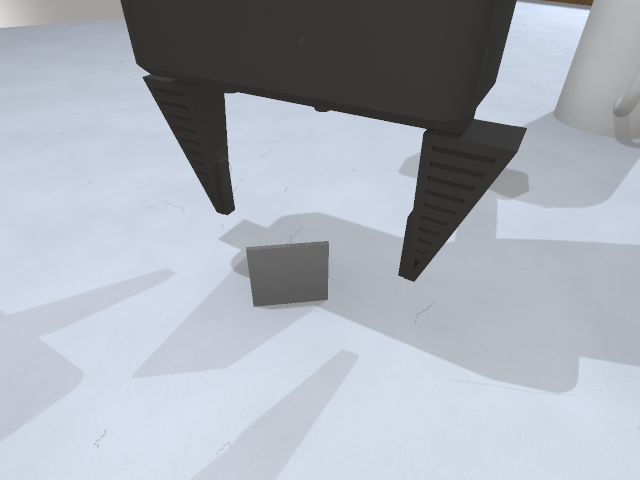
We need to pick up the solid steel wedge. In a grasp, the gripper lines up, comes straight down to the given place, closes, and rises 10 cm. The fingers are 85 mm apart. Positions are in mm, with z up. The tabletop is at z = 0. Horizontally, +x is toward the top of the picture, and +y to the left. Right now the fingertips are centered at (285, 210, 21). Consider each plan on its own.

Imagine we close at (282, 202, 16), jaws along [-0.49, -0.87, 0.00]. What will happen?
It slips out of the fingers as they lift.

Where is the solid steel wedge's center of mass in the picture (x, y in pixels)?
(287, 264)

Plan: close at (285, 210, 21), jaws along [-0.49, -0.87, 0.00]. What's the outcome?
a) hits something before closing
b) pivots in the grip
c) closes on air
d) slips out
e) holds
d

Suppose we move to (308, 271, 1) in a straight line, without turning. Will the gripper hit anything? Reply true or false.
true

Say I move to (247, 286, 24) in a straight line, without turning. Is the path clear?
Yes
